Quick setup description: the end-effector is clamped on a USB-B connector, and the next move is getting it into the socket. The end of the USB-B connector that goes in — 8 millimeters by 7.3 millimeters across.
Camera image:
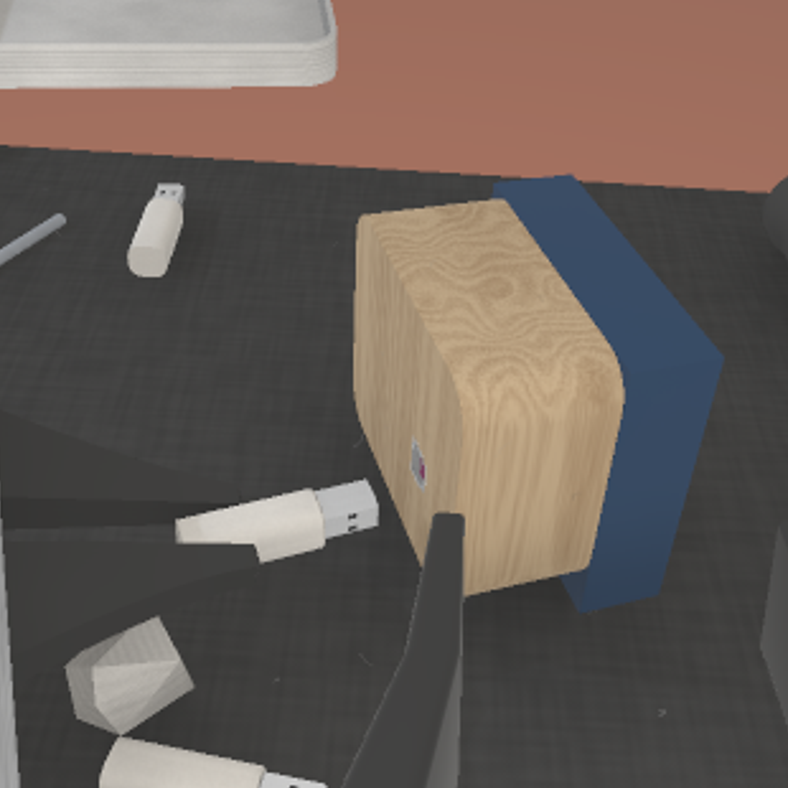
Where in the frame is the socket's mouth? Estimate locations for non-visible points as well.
(418, 466)

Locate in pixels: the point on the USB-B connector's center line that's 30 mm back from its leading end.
(232, 538)

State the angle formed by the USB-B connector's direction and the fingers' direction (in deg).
15.5°

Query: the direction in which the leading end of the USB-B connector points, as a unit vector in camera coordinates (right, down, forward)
[0.92, -0.19, 0.34]

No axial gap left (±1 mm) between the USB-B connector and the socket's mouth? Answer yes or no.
No

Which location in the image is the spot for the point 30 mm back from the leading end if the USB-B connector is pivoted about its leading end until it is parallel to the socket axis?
(230, 531)

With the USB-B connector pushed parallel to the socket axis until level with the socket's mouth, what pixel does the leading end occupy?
(421, 494)

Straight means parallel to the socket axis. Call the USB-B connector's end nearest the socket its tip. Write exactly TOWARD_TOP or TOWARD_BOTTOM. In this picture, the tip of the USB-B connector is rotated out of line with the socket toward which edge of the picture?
TOWARD_TOP

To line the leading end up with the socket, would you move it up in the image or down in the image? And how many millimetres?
Up, 6.0 mm

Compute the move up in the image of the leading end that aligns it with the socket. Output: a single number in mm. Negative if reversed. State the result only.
6.0

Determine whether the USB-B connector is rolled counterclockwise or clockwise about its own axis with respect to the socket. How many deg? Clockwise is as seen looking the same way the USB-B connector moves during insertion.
Can't tell exactly from this view: probably between 26.0° clockwise and 6.0° counterclockwise. I'd look again from closer, or from another side.
